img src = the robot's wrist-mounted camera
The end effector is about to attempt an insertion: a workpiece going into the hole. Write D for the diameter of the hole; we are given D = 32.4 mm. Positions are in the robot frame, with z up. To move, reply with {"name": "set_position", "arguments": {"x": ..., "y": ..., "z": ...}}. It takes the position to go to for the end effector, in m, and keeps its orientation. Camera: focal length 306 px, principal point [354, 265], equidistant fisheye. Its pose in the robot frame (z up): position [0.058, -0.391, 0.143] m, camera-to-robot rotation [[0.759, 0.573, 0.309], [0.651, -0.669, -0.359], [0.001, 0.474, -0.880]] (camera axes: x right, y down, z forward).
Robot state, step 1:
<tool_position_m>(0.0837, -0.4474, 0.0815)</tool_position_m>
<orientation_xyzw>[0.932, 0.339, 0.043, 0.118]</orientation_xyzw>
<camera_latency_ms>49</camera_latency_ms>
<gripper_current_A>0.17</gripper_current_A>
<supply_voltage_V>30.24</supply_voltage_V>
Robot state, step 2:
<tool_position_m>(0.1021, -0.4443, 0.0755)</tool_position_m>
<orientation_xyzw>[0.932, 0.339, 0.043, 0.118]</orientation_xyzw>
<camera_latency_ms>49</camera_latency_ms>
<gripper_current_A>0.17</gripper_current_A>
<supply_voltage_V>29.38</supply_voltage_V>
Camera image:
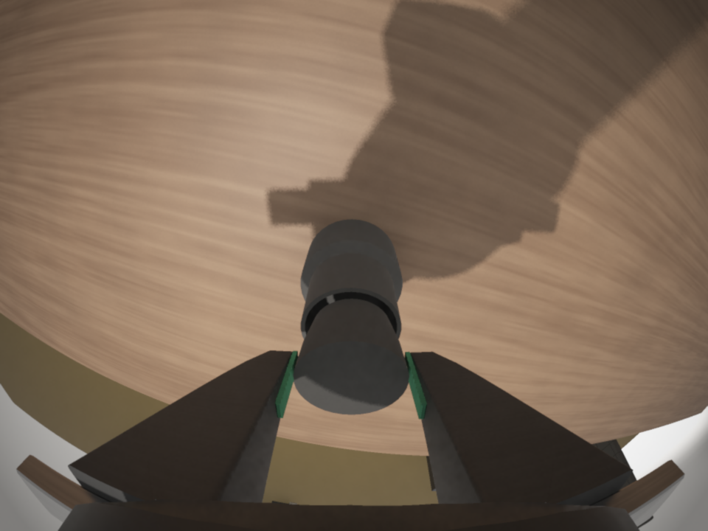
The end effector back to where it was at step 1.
{"name": "set_position", "arguments": {"x": 0.0837, "y": -0.4474, "z": 0.0815}}
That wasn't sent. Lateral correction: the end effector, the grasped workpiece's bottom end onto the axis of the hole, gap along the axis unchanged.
{"name": "set_position", "arguments": {"x": 0.1019, "y": -0.4444, "z": 0.0755}}
